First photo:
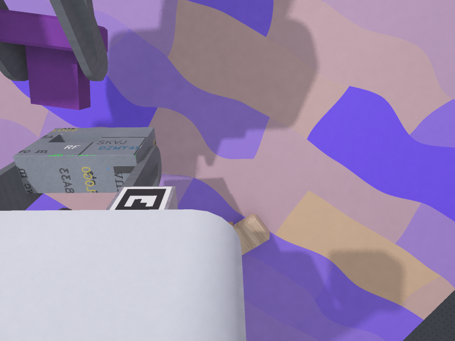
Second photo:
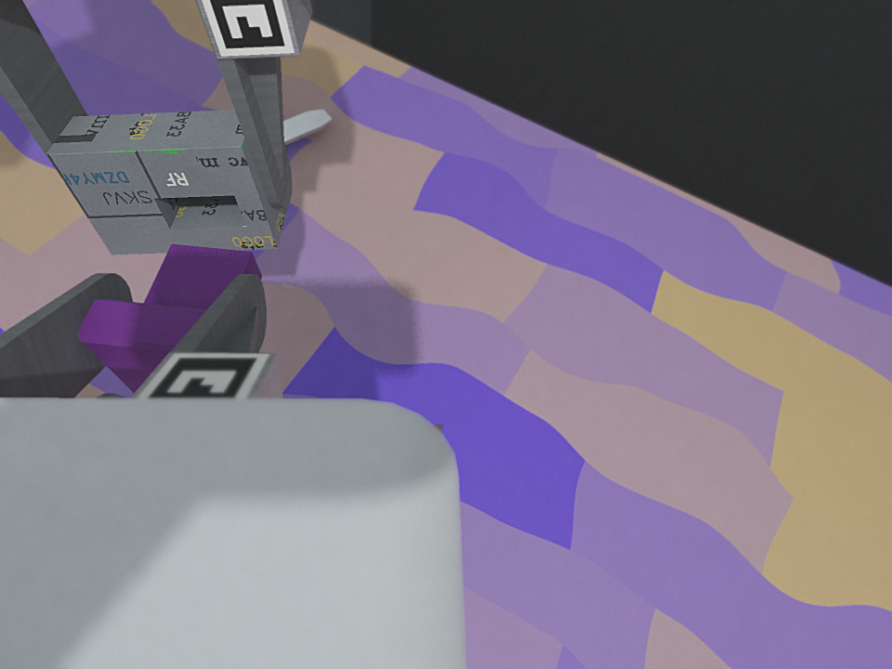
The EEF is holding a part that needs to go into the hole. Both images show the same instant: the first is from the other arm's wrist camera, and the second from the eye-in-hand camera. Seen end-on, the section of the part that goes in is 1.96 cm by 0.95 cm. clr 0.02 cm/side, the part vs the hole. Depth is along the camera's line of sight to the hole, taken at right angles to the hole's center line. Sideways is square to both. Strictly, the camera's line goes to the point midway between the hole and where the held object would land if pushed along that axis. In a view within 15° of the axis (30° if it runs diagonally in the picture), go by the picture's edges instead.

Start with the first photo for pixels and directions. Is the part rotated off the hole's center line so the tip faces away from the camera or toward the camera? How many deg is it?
toward, 3°
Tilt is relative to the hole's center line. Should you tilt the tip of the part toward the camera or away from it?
away
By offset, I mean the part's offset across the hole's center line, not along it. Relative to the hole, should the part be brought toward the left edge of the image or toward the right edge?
It should be brought toward the right edge.
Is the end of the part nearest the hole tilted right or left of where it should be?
left
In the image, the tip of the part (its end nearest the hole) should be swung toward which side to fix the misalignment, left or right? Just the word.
right
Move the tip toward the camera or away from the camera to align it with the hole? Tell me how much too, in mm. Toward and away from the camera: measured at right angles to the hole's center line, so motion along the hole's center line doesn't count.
toward, 6.8 mm
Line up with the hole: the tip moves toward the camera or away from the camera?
toward
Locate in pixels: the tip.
(61, 105)
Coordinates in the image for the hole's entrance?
(77, 137)
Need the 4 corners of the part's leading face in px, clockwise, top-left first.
(30, 103), (45, 101), (90, 107), (79, 110)
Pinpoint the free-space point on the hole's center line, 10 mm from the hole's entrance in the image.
(71, 114)
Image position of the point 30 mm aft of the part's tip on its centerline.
(56, 26)
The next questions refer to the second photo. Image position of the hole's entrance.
(201, 212)
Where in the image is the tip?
(218, 260)
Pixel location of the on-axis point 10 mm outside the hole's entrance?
(190, 239)
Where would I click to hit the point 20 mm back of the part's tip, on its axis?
(189, 329)
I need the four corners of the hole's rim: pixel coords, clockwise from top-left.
(153, 198), (234, 195), (246, 226), (170, 229)
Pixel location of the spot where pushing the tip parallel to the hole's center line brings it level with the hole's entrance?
(229, 226)
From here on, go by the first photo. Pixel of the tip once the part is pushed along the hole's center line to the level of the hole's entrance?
(69, 134)
